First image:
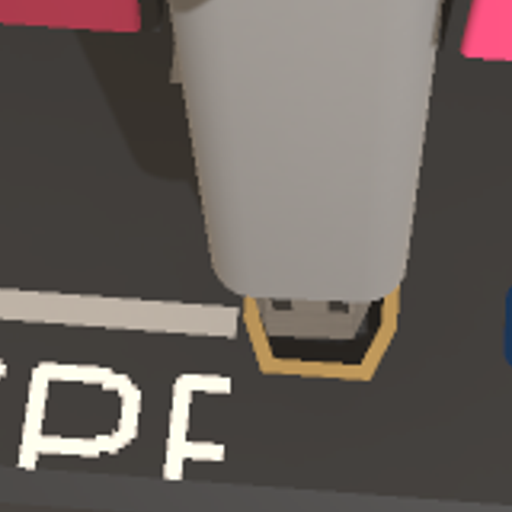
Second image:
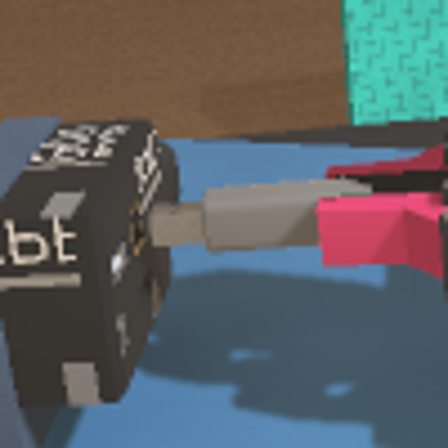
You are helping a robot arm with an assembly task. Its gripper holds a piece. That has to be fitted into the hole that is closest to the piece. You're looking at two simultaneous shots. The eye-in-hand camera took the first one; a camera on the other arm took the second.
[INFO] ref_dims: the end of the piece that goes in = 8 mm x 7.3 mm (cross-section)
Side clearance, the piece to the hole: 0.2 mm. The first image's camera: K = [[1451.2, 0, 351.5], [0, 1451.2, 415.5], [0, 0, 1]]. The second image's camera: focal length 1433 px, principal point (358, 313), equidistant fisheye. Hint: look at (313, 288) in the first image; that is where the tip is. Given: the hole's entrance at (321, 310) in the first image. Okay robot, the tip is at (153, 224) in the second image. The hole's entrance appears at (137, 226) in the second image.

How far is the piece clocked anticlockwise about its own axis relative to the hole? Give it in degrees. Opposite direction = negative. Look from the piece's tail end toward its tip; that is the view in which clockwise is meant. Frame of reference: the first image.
2
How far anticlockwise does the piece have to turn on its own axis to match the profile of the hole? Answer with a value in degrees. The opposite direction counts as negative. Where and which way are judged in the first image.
-2
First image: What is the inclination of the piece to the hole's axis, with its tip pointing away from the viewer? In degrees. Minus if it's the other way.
1
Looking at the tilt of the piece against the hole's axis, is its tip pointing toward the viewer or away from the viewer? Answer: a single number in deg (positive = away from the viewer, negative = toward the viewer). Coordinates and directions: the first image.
1
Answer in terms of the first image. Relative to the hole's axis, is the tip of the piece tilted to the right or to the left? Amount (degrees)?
right, 1°
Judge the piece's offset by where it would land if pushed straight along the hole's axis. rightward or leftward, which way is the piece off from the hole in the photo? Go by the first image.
leftward
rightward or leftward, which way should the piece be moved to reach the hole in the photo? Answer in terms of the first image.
rightward
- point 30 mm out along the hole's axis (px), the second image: (272, 219)
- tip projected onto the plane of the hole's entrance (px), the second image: (137, 225)
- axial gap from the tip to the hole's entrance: 3.5 mm
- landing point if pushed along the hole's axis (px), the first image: (312, 309)
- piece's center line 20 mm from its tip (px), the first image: (311, 139)
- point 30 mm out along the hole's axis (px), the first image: (330, 66)
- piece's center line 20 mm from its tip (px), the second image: (242, 218)
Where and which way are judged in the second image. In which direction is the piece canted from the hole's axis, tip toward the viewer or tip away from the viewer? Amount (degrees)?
0°
